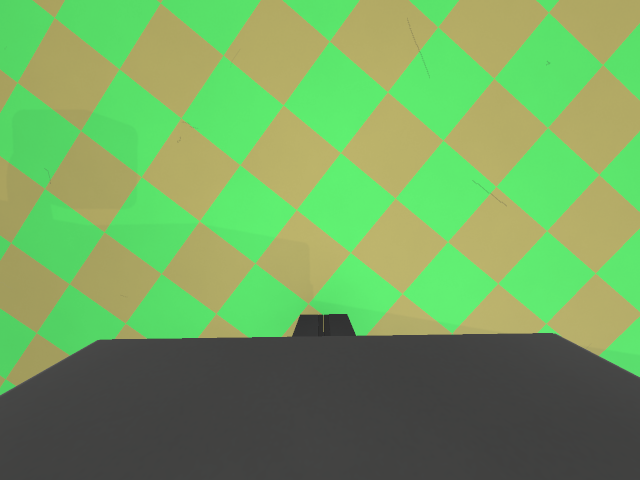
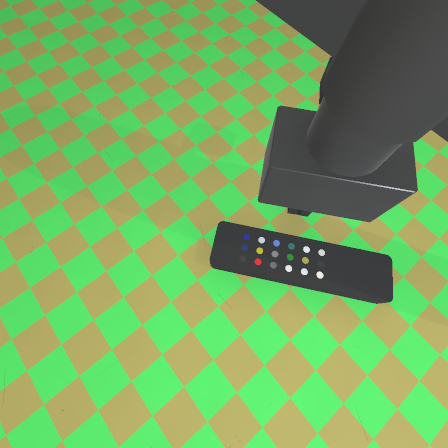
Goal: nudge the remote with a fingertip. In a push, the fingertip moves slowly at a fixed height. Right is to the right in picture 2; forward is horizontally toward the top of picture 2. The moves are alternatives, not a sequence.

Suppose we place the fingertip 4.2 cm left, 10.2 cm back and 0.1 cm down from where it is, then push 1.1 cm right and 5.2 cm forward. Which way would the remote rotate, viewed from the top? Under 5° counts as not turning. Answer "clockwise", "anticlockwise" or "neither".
clockwise

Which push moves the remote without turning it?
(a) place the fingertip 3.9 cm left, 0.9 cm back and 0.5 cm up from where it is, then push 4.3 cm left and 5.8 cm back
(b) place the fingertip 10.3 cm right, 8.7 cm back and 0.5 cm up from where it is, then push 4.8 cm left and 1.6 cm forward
(b)

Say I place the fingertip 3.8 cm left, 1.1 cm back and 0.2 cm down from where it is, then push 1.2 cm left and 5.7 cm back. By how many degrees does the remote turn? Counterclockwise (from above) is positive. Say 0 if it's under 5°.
25

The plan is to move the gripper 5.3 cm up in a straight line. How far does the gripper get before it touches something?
All the way

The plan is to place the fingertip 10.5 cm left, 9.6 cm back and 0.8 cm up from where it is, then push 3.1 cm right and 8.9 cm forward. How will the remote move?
It slides, and turns clockwise by about 35° (seen from above).

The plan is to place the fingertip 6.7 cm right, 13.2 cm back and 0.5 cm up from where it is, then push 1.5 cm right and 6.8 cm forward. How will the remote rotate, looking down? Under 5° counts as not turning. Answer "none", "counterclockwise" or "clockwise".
counterclockwise
